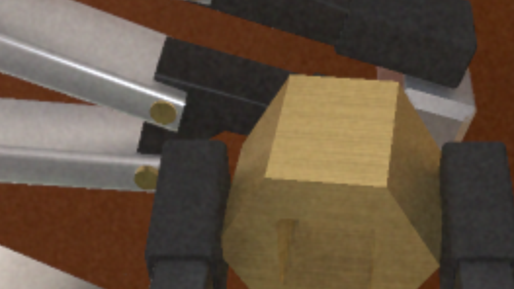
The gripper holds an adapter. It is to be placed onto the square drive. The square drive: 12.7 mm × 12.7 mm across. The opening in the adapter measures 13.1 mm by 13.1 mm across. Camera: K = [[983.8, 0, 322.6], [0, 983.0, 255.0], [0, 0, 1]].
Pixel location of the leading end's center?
x=343, y=150

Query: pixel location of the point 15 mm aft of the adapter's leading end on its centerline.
x=332, y=216

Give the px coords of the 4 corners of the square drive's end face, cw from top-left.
x=410, y=101, x=470, y=118, x=446, y=167, x=387, y=151

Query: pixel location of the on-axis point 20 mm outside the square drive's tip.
x=437, y=213

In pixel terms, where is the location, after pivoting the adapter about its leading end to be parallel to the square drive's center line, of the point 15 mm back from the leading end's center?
x=343, y=213

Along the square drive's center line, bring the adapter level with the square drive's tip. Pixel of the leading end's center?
x=343, y=106

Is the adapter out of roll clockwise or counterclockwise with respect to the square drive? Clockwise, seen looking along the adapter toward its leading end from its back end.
counterclockwise

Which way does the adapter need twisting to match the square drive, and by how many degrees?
Clockwise, 18°

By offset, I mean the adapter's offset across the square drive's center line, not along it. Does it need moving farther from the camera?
Yes.

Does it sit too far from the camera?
No.

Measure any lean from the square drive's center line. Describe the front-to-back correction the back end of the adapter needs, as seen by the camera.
Leaning toward the camera

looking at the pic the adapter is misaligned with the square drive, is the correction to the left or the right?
to the right

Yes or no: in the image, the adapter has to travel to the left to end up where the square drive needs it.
No

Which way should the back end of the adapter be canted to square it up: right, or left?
It should be canted right.

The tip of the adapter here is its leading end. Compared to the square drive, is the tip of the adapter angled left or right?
Right.

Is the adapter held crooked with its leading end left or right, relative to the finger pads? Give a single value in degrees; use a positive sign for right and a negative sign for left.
6
